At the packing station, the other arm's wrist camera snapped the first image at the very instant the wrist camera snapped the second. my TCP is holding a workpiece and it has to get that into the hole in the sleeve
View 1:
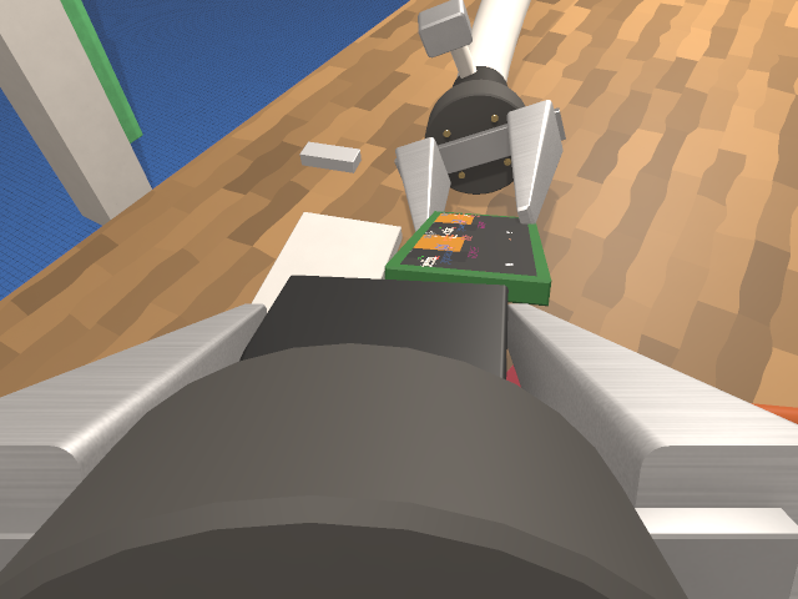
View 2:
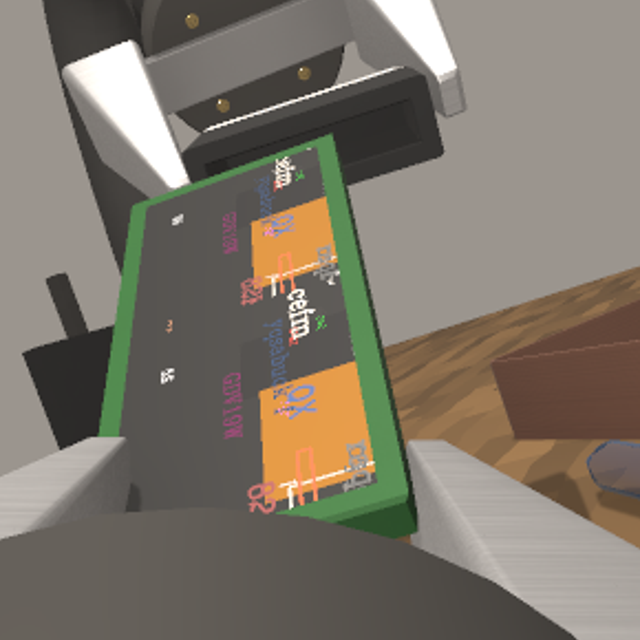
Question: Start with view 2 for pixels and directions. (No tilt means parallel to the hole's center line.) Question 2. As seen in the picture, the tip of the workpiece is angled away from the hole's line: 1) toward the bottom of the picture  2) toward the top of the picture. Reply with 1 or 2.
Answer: 2
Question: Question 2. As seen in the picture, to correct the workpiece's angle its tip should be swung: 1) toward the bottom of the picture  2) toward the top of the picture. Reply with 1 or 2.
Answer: 1
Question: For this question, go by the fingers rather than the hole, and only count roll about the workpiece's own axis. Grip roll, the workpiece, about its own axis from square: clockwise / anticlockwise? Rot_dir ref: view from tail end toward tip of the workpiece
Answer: Anticlockwise
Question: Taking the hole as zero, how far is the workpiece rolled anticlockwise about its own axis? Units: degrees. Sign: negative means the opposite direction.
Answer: 2
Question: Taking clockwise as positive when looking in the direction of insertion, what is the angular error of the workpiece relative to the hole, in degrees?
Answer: -2°
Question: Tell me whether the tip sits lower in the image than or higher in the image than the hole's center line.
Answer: Lower
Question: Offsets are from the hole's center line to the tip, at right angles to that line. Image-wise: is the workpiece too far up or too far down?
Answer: Too far down
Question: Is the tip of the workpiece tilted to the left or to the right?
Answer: The tip is tilted to the left.
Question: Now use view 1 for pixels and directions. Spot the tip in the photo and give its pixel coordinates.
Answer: [465, 286]
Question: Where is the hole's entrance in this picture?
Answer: [397, 309]
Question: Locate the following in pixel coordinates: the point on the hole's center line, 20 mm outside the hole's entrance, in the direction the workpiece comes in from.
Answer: [406, 276]
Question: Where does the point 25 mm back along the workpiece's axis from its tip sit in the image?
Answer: [470, 269]
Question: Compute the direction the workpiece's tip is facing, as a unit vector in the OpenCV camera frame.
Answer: [-0.18, 0.27, -0.94]
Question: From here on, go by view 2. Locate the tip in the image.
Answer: [236, 183]
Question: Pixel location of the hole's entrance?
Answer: [312, 153]
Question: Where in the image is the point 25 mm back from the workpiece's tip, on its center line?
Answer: [237, 228]
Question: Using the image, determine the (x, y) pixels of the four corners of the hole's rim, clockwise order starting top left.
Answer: [205, 165], [409, 100], [420, 141], [219, 204]
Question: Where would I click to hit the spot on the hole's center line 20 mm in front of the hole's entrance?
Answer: [311, 163]
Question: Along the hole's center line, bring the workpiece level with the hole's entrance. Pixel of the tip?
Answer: [240, 175]
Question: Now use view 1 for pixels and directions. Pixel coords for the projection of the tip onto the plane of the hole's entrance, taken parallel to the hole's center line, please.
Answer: [461, 311]
